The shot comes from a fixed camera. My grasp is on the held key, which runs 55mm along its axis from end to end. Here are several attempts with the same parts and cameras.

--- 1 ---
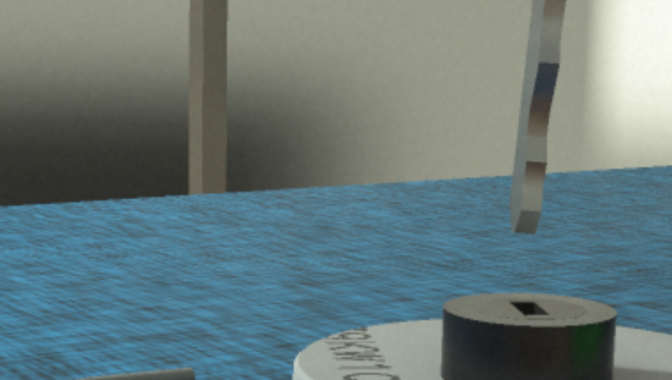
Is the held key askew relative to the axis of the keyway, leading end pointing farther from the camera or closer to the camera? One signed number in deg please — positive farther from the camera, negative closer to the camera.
-3
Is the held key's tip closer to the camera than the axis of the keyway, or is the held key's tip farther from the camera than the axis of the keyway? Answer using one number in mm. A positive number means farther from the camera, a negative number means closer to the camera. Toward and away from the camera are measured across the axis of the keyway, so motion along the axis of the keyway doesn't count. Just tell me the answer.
+1.1
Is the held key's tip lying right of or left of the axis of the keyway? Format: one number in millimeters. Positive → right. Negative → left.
-1.2
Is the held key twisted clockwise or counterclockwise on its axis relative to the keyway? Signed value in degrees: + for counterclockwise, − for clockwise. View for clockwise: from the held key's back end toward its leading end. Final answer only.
-2
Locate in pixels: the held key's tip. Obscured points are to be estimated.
(522, 232)
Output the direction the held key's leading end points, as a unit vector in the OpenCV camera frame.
[-0.10, 0.98, 0.16]

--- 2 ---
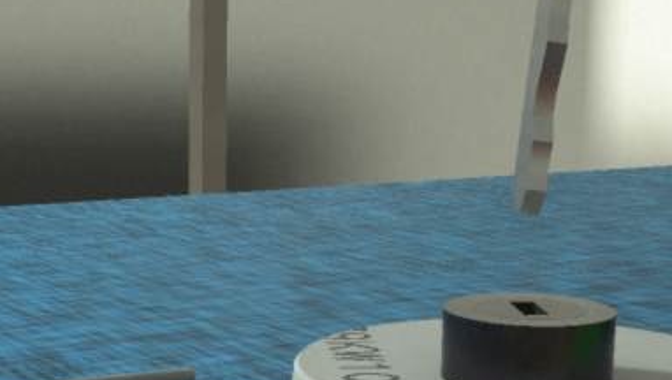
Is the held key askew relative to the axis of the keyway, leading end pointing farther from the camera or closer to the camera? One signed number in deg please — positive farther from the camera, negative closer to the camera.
-5
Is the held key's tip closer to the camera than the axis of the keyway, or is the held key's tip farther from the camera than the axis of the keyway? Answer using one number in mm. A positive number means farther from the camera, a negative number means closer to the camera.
+1.4
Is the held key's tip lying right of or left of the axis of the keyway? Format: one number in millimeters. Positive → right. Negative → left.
-0.8
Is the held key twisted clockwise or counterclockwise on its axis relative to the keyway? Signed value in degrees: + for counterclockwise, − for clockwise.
0
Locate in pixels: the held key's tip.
(526, 213)
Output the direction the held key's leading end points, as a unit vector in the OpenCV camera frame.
[-0.12, 0.99, 0.12]

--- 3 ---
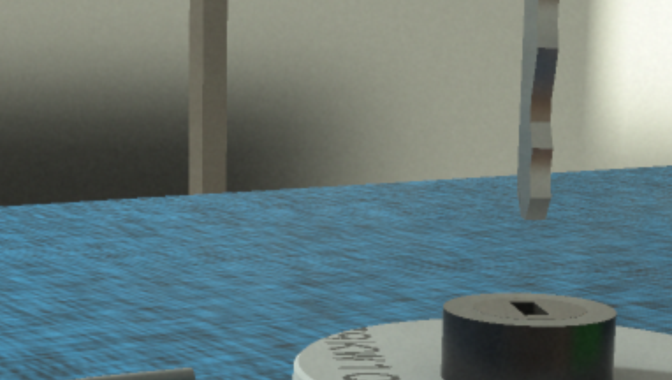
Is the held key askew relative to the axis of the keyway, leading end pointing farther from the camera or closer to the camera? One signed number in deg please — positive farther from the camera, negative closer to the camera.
0
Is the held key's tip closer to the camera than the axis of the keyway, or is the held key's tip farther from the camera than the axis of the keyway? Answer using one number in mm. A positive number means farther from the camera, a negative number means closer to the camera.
0.0
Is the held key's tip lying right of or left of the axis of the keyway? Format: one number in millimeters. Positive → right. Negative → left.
0.0
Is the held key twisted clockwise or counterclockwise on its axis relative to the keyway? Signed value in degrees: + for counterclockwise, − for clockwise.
0
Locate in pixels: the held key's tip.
(533, 218)
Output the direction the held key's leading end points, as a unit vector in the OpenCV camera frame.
[-0.02, 0.98, 0.20]

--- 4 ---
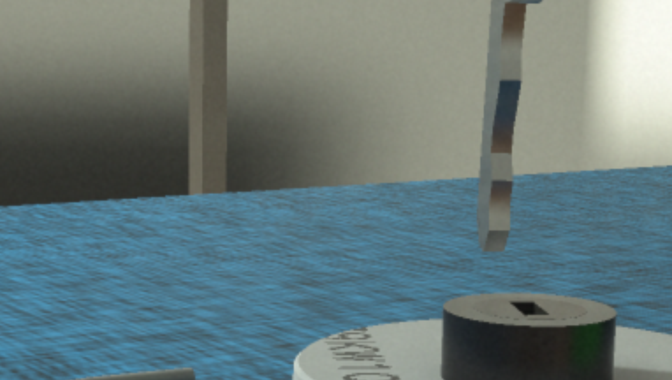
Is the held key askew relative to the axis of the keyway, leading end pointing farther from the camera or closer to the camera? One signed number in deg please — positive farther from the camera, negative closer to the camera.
+2
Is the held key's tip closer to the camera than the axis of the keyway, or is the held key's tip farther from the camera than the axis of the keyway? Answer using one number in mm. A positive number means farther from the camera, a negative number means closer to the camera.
-3.7
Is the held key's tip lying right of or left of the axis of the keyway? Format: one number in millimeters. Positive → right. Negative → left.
-4.8
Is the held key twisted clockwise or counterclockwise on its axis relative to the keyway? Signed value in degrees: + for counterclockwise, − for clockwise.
0
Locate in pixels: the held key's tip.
(491, 249)
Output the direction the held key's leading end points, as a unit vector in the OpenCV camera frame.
[-0.04, 0.97, 0.24]

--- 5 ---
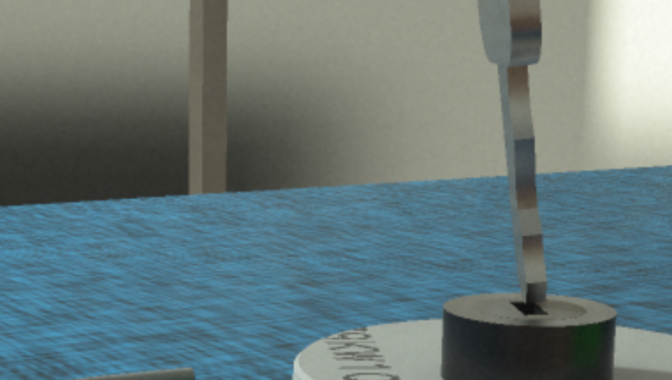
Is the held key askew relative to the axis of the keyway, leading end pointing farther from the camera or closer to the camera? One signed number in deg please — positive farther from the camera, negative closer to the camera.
+1
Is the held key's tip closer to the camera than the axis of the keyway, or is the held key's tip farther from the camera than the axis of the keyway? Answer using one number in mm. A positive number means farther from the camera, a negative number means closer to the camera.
+3.4
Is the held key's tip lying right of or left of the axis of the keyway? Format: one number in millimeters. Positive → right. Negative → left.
+0.6
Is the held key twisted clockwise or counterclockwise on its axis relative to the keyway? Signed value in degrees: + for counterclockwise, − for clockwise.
-4
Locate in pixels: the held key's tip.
(534, 301)
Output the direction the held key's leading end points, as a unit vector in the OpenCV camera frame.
[0.11, 0.97, 0.20]

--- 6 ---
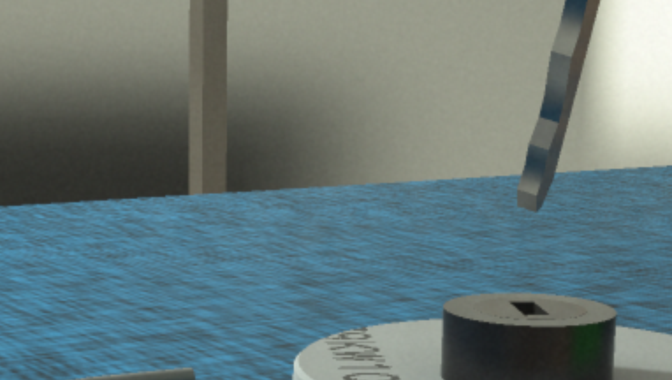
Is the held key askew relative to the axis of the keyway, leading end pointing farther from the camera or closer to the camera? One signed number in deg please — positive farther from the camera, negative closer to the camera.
+14
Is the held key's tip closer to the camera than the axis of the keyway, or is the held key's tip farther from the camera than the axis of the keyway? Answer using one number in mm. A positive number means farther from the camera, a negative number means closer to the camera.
+2.1
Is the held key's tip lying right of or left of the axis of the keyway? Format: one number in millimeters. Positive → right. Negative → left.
-0.5
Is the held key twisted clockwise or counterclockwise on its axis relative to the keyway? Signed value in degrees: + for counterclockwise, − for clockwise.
-28
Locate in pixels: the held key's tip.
(529, 206)
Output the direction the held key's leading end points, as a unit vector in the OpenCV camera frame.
[-0.18, 0.88, 0.44]

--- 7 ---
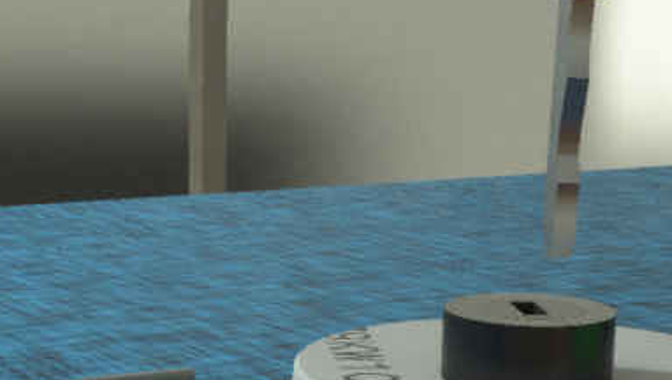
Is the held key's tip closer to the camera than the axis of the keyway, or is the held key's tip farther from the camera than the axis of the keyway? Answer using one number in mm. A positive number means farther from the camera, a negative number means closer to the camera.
-10.8
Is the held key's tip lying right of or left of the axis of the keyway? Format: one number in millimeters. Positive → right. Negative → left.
+3.0
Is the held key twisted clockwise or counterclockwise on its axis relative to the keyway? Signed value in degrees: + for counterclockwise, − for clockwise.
-3
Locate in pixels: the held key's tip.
(557, 256)
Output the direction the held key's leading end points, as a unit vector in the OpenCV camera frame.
[-0.05, 0.98, 0.20]
